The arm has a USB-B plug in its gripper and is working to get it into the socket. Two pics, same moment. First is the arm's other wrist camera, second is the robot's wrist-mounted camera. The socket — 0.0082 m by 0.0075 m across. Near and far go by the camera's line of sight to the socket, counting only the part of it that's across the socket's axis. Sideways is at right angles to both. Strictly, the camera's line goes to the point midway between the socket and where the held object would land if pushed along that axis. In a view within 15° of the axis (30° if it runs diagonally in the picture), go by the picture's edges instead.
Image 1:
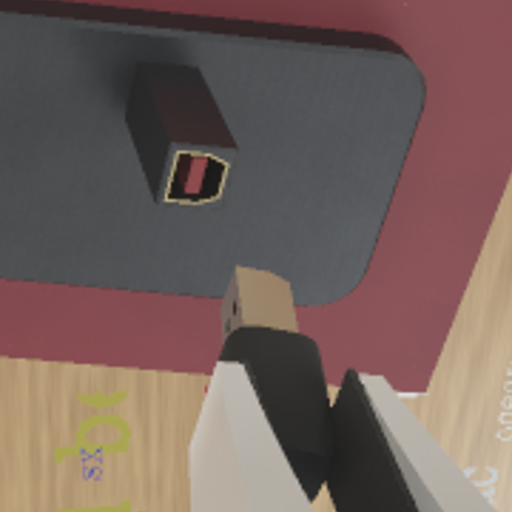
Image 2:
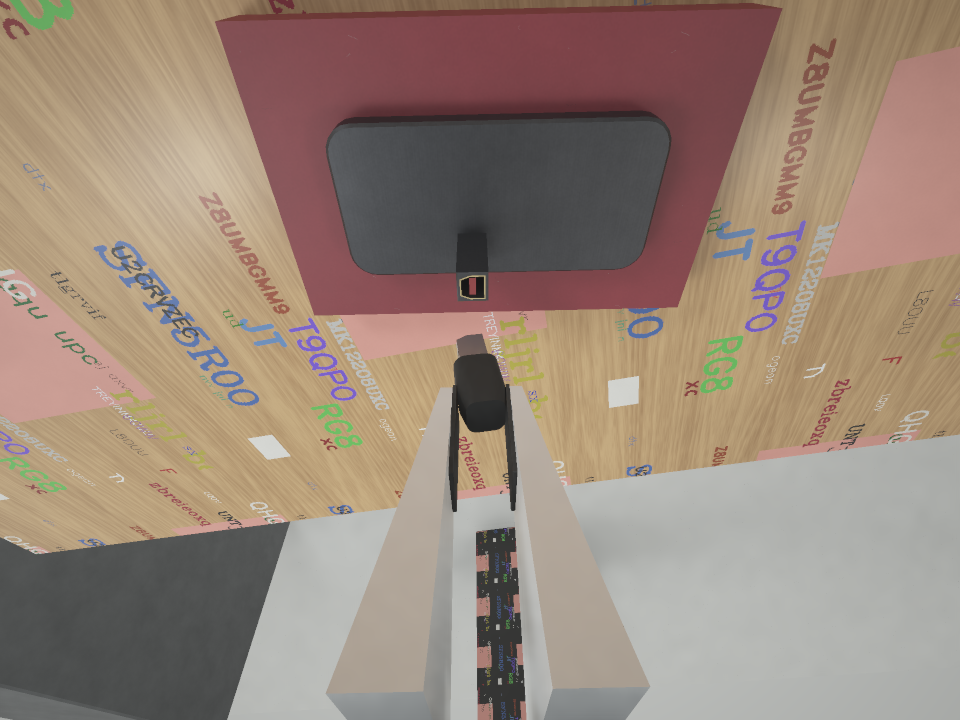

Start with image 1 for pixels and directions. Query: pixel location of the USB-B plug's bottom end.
[255, 291]
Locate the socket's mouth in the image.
[197, 178]
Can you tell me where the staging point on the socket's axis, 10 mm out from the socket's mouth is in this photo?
[213, 216]
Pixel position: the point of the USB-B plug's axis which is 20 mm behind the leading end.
[272, 410]
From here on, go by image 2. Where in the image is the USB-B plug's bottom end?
[469, 346]
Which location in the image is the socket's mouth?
[472, 287]
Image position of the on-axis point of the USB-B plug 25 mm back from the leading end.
[483, 404]
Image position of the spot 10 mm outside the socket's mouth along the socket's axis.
[472, 305]
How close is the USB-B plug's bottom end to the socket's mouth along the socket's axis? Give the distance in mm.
28.4 mm
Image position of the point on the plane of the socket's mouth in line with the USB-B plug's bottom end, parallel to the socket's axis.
[469, 289]
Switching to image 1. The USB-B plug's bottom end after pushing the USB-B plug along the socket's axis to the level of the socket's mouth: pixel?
[204, 174]
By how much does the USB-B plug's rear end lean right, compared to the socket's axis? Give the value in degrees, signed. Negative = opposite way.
-11
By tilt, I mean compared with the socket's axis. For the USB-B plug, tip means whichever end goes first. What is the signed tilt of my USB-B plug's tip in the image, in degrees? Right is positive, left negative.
11°
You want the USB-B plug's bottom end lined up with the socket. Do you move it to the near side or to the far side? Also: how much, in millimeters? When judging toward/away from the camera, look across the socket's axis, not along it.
far side, 0.2 mm
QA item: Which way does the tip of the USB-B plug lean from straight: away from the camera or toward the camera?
The tip leans 2° toward the camera.
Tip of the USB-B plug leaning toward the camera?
Yes
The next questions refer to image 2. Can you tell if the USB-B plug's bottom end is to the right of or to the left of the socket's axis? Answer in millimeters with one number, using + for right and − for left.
-0.9
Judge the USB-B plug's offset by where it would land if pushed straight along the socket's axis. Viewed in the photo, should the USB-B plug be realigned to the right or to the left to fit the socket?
Right
